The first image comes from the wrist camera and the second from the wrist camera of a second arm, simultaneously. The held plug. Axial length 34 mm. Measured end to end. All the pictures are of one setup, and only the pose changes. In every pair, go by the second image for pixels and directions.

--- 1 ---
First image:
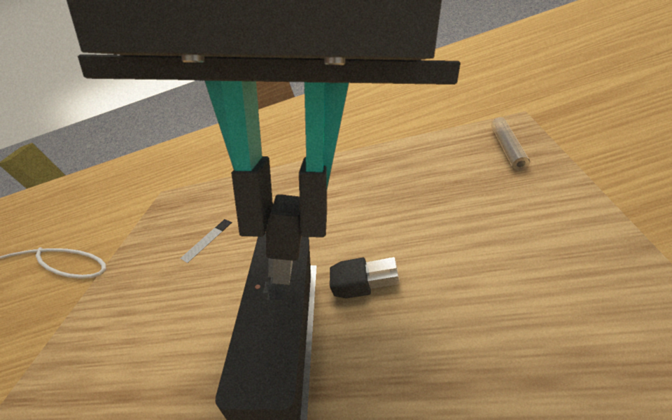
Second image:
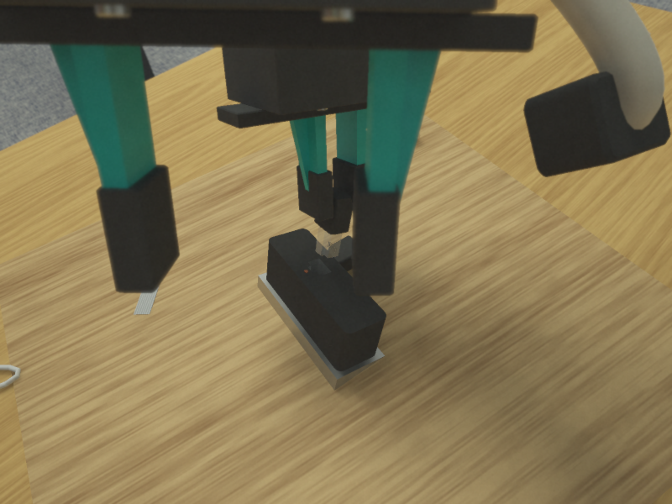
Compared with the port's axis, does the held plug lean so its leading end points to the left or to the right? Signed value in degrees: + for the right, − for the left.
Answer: -1
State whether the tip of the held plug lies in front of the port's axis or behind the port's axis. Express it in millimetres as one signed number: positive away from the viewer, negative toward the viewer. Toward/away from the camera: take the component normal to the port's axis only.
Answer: 1.8
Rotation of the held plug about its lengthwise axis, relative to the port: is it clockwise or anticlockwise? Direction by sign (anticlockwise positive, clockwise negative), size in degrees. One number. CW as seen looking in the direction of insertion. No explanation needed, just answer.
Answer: 0
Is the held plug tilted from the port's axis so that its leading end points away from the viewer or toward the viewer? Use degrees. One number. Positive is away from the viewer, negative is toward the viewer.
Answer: -10

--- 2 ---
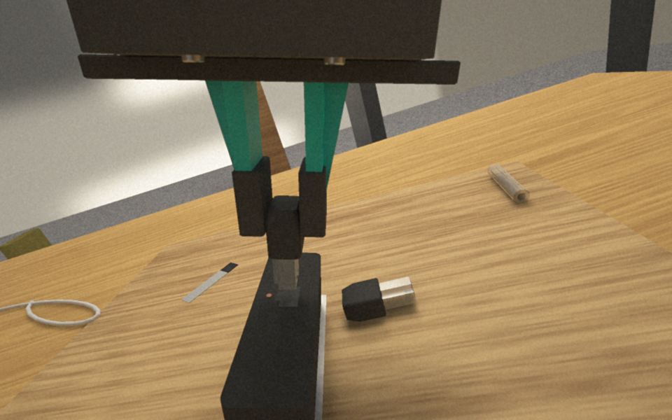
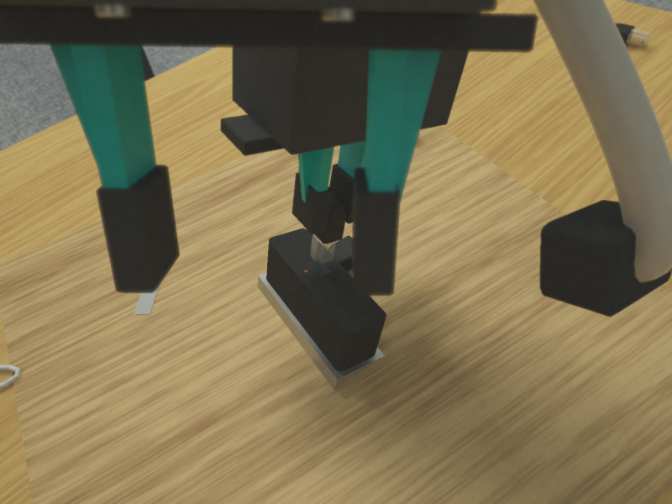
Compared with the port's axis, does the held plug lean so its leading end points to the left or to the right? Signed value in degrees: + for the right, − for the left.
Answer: 0
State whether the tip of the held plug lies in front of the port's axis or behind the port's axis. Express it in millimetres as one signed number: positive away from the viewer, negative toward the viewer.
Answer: 0.0
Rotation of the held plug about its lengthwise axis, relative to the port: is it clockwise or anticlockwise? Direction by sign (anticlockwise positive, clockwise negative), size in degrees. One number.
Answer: 0
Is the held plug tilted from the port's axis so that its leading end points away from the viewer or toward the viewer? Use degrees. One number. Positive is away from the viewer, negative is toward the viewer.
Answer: 0

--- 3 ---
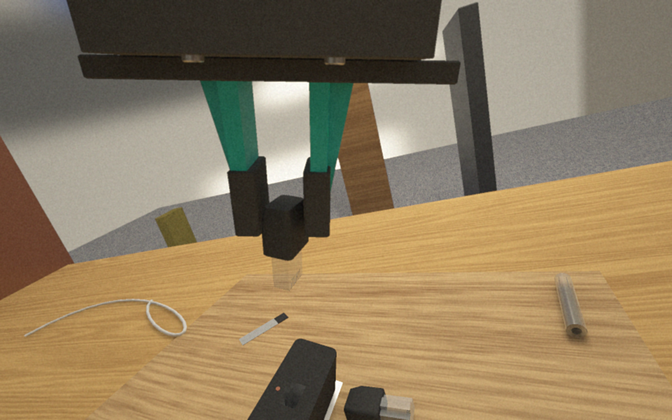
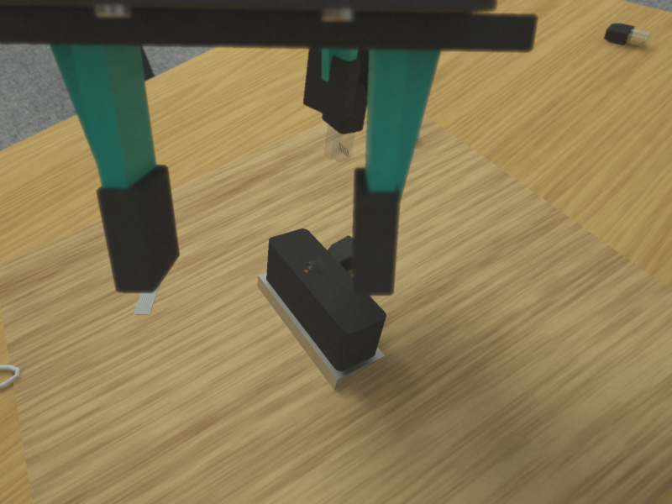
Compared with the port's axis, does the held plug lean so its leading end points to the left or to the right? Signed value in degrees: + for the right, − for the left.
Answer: 0
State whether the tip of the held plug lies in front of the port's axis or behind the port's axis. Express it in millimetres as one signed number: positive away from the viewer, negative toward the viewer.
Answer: 0.3
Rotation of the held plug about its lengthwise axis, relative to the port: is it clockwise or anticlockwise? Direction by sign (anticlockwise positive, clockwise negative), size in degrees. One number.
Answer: 0
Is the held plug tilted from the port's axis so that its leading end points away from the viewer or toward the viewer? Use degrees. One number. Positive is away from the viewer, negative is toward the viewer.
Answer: 0
